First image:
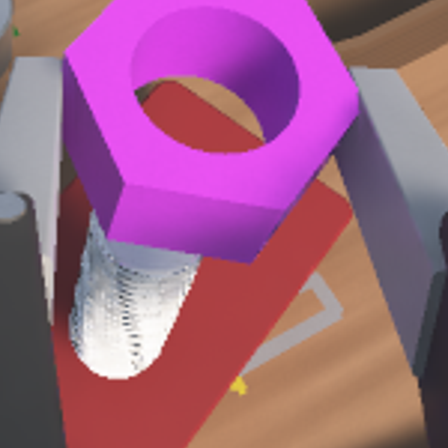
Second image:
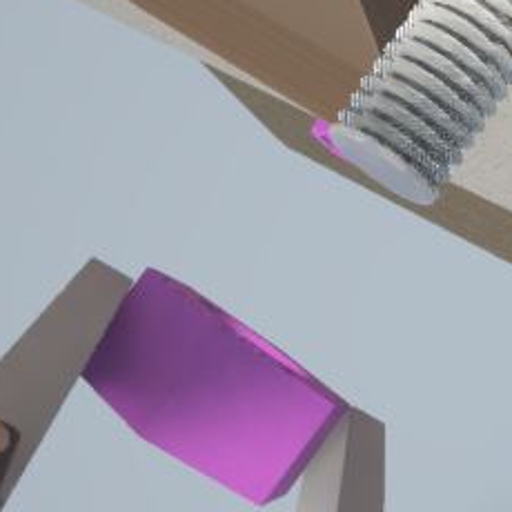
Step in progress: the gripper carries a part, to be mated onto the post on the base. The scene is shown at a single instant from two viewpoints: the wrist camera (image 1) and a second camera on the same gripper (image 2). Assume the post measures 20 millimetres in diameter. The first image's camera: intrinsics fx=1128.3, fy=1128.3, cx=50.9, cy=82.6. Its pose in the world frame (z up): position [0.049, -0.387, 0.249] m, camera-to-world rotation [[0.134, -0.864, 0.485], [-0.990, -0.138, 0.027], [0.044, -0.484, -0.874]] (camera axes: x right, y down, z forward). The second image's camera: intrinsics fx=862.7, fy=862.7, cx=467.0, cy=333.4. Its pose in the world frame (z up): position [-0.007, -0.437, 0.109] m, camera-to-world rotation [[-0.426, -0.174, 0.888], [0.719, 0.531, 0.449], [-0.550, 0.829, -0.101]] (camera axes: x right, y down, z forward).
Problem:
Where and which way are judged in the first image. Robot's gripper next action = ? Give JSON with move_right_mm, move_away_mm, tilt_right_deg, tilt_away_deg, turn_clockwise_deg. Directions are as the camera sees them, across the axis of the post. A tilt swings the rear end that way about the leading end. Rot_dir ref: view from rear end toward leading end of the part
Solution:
{"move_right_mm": -1.5, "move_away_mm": 1.8, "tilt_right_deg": -2, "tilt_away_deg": -2, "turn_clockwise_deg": 0}
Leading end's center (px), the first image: (188, 142)
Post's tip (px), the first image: (153, 216)
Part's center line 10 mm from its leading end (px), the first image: (203, 105)
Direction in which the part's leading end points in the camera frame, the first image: [-0.08, 0.50, 0.86]
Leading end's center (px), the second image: (257, 340)
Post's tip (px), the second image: (379, 169)
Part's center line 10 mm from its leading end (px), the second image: (215, 395)
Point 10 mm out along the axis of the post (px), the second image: (342, 223)
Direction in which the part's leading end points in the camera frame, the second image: [0.59, -0.80, 0.09]
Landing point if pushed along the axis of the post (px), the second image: (378, 165)
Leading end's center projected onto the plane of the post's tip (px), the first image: (158, 229)
